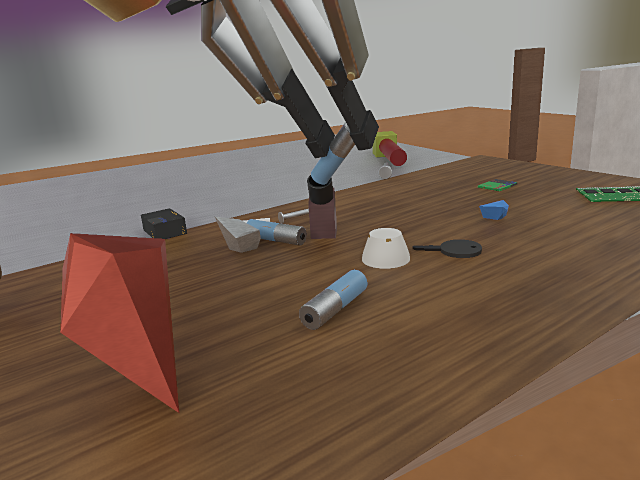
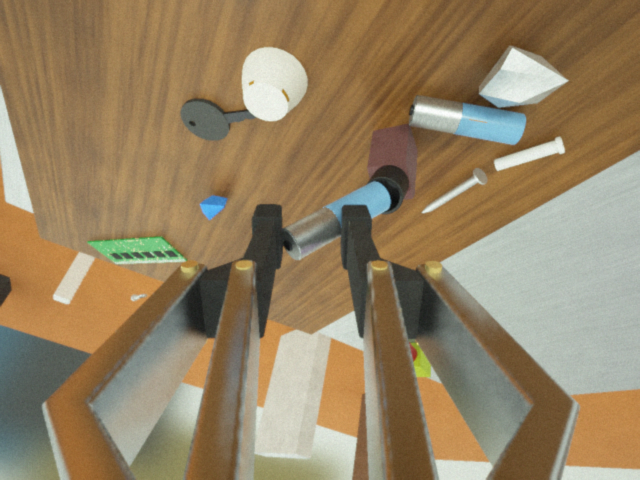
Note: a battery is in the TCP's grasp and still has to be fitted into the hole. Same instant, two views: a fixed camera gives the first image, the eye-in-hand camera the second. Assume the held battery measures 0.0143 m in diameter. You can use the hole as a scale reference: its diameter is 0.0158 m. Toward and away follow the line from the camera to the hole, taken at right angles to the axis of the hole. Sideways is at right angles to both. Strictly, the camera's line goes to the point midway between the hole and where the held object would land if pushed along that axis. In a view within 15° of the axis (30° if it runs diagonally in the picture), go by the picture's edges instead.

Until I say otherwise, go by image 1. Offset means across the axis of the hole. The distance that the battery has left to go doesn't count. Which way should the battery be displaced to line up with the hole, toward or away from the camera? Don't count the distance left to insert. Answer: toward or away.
away
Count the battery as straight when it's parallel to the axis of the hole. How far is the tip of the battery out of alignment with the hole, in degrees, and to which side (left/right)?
33 degrees, left
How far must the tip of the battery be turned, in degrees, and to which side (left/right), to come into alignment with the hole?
33 degrees, right
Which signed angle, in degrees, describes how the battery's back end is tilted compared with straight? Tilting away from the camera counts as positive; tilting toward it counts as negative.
-5°
